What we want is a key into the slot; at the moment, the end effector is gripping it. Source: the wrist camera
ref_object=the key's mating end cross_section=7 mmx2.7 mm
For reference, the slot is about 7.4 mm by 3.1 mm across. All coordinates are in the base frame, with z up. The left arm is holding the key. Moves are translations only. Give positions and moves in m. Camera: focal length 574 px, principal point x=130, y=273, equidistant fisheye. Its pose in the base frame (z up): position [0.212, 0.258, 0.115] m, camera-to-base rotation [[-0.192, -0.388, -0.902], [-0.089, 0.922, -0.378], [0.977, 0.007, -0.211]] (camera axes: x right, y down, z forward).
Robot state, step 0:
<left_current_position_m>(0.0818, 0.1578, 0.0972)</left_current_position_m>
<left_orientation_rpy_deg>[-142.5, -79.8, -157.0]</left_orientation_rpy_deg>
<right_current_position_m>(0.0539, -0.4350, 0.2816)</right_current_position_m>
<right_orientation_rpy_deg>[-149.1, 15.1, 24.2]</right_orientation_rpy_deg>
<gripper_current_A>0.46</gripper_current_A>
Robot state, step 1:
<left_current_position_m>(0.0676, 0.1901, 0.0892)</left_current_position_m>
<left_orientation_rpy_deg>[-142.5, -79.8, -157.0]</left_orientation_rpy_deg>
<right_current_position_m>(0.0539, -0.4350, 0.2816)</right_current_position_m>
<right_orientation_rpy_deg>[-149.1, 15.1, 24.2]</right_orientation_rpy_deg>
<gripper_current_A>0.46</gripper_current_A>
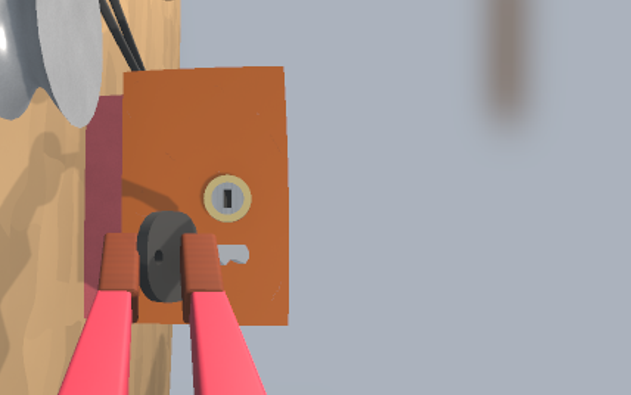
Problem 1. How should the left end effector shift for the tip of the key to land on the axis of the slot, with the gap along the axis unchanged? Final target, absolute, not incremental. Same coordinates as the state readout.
(0.0766, 0.1687, 0.0817)
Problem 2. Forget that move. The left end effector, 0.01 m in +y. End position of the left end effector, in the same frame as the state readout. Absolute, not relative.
(0.0676, 0.2001, 0.0892)
